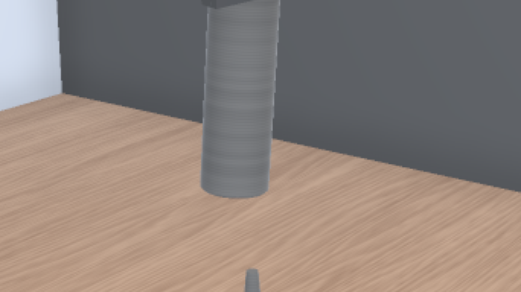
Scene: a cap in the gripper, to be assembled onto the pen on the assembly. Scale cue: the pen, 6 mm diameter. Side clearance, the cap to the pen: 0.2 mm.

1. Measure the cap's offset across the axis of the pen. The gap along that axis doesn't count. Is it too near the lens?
No

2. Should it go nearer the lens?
Yes

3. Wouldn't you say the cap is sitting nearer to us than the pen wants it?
No

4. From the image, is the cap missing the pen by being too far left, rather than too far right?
Yes

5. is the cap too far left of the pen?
yes

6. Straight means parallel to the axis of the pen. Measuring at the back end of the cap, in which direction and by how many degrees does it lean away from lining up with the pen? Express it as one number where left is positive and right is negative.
-3°
